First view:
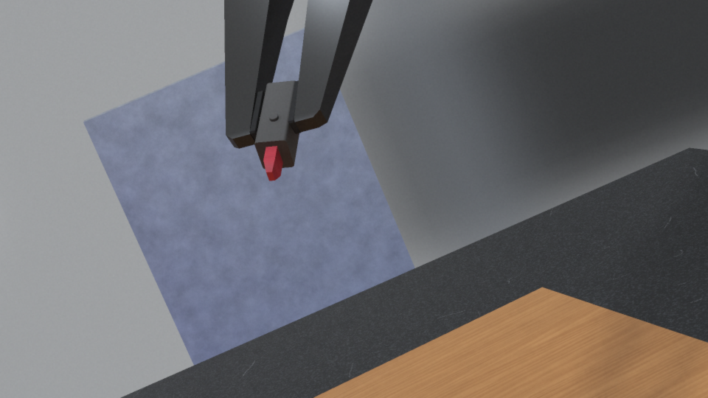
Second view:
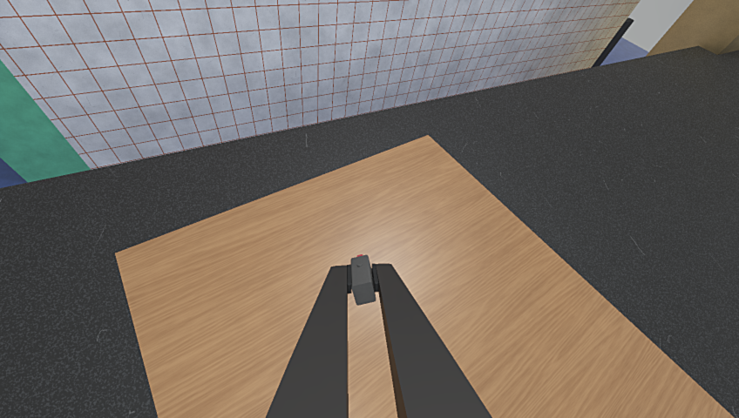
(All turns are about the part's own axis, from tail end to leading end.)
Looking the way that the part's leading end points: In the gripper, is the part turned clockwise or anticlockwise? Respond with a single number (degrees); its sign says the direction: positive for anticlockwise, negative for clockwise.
12
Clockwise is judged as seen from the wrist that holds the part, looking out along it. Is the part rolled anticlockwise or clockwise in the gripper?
anticlockwise
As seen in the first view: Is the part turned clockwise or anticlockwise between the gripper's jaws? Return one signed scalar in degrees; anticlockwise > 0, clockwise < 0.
-12
